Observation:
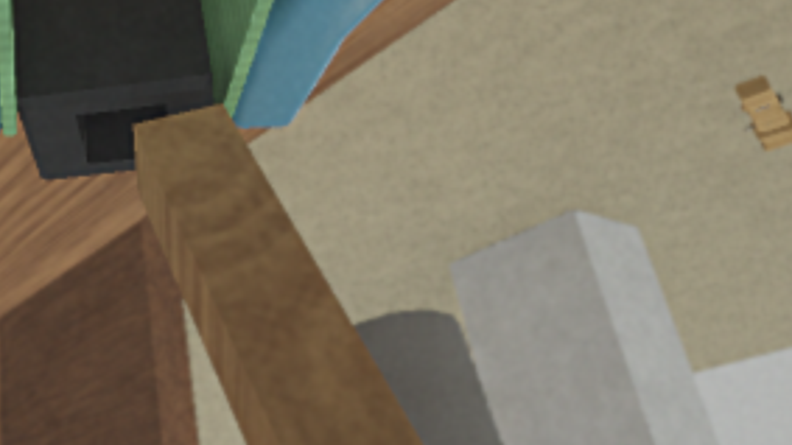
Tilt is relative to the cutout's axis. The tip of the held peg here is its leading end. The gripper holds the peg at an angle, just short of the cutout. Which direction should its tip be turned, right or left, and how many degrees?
Right, 13.1 degrees
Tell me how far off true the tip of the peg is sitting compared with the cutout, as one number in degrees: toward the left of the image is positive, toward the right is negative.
13.1°
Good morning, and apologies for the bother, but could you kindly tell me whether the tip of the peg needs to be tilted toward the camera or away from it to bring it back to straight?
Toward
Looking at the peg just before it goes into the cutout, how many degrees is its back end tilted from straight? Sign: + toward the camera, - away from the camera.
+13.2°
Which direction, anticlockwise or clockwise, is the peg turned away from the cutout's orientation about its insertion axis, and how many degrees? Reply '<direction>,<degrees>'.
clockwise,5.2
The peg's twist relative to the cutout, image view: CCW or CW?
CW
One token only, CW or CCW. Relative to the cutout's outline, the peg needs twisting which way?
CCW
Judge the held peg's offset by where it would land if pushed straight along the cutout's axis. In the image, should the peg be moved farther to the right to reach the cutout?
No
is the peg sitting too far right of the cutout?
yes
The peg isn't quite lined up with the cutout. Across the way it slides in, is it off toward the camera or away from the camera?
toward
